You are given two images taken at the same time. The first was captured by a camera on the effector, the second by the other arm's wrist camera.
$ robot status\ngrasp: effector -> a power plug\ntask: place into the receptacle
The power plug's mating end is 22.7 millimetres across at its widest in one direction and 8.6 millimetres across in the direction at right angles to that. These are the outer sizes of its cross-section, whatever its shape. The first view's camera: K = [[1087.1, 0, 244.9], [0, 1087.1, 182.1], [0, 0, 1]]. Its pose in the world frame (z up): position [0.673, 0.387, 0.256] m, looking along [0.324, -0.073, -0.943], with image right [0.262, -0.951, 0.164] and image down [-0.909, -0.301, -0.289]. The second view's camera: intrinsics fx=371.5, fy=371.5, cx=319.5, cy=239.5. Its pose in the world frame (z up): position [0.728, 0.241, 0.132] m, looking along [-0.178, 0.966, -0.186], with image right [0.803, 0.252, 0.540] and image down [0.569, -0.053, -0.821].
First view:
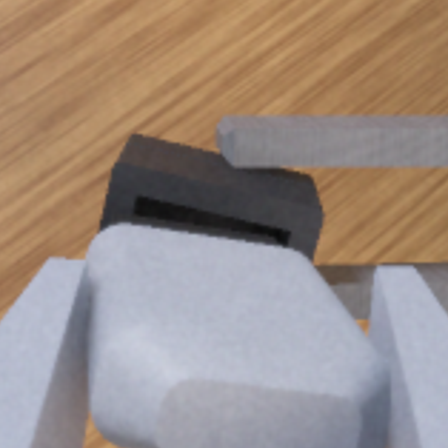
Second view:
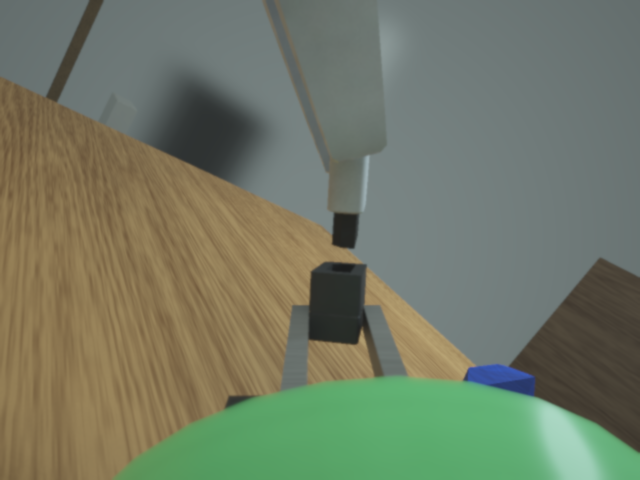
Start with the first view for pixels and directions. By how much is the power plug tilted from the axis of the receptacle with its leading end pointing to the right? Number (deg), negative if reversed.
-9.5

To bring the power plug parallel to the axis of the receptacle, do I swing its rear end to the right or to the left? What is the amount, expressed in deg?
left, 9.5°

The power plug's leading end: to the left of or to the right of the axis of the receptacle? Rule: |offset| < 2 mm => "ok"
left

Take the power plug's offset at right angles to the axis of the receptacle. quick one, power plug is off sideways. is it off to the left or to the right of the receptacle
to the left
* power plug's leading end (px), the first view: [187, 253]
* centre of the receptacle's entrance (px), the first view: [206, 242]
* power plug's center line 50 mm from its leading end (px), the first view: [251, 407]
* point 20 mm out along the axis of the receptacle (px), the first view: [202, 285]
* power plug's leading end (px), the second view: [345, 241]
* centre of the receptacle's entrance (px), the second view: [341, 267]
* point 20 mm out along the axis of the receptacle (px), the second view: [344, 214]
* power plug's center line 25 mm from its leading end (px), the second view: [349, 175]
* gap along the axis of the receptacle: 9.9 mm
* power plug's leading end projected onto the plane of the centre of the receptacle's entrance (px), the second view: [343, 266]
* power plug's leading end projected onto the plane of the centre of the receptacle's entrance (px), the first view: [191, 234]

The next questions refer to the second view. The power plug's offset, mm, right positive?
0.9 mm

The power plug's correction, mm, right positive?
-0.9 mm

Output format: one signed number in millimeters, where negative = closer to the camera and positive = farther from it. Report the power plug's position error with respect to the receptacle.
2.4

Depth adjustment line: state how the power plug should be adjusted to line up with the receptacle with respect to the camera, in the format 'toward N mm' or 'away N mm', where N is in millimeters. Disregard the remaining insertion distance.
toward 2.4 mm
